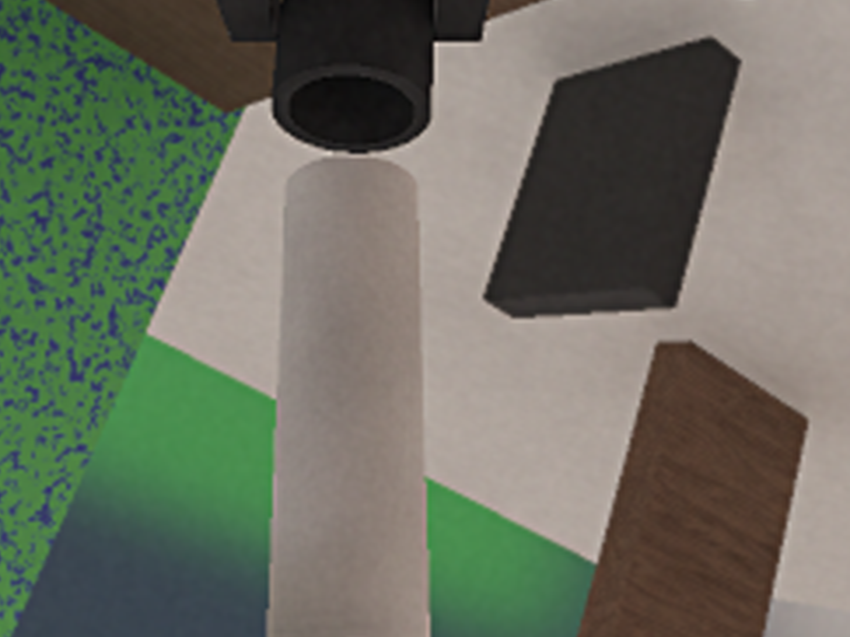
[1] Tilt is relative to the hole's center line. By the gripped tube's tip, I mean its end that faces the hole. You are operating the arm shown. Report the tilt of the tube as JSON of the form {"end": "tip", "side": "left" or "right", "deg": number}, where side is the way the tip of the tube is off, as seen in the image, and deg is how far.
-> {"end": "tip", "side": "left", "deg": 3}

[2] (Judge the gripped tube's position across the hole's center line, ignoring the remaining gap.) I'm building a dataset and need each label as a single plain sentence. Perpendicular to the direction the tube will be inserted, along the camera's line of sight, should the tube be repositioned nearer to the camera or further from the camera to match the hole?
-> It should be repositioned further from the camera.

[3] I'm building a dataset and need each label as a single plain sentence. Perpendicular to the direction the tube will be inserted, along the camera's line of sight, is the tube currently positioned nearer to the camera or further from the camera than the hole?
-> It is positioned nearer to the camera.

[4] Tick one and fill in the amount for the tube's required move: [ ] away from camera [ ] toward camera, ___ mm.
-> Away from camera, 2 mm
